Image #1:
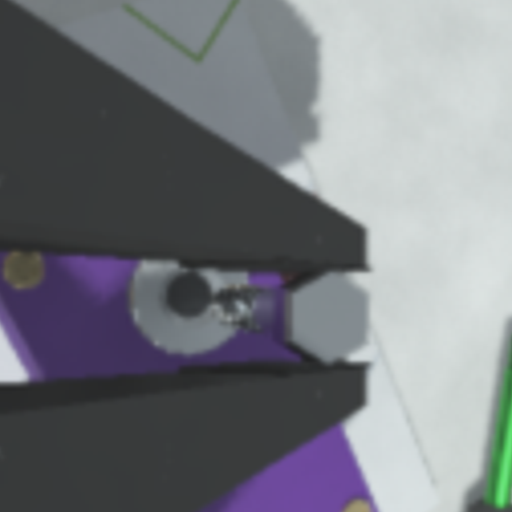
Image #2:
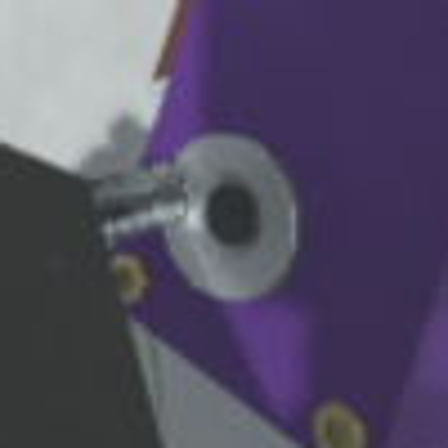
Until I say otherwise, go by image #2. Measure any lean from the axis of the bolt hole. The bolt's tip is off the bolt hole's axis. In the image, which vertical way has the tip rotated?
Up
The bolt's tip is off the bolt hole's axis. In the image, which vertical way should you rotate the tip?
Down
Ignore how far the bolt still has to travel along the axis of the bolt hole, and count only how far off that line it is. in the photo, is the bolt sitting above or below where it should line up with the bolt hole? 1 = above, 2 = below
1
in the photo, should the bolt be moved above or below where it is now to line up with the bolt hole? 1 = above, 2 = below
2
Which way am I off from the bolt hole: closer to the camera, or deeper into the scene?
Deeper into the scene.
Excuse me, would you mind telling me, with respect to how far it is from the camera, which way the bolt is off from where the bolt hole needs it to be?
Too far from the camera
